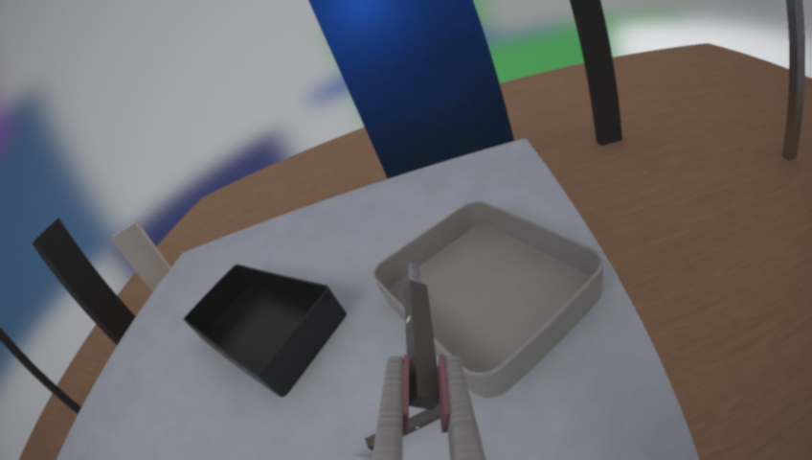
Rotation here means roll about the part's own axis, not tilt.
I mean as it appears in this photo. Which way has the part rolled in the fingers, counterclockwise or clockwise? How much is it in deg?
23° clockwise
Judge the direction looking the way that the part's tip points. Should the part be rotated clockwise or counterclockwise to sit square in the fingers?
counterclockwise
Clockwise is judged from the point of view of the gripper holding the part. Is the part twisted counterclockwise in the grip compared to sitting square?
no
